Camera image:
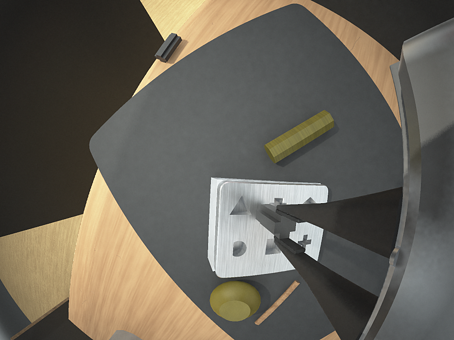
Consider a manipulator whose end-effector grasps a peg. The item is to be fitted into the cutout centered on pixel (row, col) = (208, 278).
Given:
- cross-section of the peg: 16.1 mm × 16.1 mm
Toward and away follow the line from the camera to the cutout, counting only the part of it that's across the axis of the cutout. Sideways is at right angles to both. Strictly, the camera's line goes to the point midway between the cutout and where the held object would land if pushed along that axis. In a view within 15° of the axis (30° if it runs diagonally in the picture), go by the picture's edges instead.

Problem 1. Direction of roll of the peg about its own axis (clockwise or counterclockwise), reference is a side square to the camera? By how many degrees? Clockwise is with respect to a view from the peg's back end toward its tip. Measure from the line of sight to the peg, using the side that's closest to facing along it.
Counterclockwise, 34°
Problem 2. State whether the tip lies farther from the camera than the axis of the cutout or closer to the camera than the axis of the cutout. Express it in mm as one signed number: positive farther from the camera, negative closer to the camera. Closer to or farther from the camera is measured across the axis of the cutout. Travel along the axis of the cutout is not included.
-12.5
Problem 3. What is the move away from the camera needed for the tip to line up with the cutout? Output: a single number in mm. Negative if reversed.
12.5
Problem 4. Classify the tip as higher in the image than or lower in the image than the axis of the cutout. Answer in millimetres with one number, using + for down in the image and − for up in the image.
9.3
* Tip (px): x=264, y=213
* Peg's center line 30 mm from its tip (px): x=281, y=224
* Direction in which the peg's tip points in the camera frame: [-0.19, -0.04, 0.98]
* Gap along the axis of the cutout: 6.5 mm
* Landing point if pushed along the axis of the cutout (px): x=262, y=211
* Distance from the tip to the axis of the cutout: 15.6 mm
